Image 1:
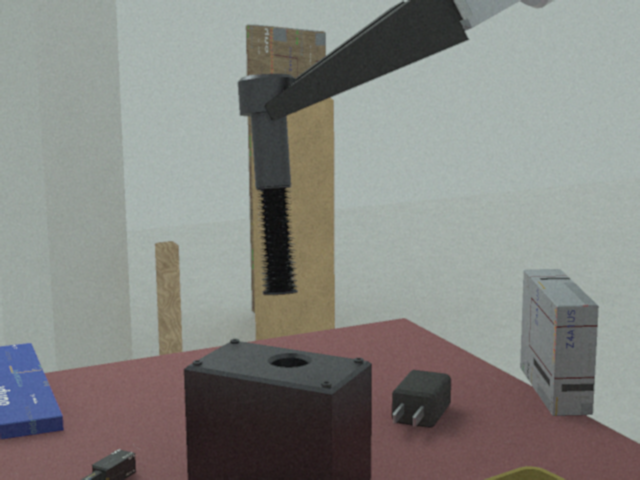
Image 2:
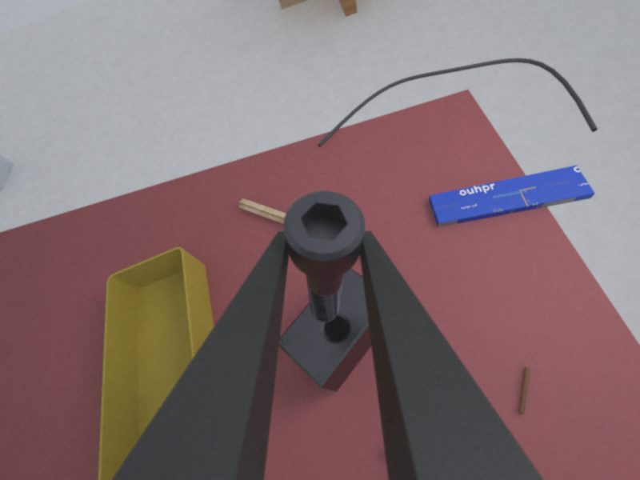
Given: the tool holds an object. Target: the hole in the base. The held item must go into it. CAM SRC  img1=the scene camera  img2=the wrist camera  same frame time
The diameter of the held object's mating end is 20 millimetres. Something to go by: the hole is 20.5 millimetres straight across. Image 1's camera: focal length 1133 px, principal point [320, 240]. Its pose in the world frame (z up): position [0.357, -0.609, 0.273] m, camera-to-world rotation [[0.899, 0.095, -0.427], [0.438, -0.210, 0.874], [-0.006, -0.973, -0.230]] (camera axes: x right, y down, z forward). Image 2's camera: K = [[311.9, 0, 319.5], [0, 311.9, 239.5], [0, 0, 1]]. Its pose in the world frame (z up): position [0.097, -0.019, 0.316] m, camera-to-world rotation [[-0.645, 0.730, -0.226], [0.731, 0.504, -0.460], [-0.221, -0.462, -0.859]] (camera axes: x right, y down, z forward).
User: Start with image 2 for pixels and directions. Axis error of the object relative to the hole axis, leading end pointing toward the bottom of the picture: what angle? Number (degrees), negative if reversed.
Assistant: 0

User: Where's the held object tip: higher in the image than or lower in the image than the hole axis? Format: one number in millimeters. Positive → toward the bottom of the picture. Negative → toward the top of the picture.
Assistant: -4.9

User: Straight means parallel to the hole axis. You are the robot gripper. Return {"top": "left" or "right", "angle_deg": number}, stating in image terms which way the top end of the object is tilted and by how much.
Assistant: {"top": "right", "angle_deg": 12}

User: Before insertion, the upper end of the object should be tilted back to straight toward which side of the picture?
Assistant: Left
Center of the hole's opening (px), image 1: [289, 360]
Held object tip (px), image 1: [280, 293]
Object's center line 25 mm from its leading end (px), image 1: [277, 247]
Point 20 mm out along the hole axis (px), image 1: [289, 325]
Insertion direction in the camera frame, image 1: [0.01, 0.97, 0.23]
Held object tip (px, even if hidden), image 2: [324, 308]
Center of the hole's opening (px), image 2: [335, 327]
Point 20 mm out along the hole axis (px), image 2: [330, 321]
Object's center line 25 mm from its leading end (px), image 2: [324, 297]
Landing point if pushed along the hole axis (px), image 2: [334, 321]
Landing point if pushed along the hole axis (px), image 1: [281, 361]

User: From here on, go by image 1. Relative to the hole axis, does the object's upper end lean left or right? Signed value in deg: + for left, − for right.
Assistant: 3

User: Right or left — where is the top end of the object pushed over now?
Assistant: It is pushed over to the left.

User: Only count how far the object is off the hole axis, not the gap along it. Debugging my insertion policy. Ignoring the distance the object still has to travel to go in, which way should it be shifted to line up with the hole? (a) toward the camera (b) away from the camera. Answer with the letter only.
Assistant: b

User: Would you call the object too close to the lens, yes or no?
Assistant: Yes
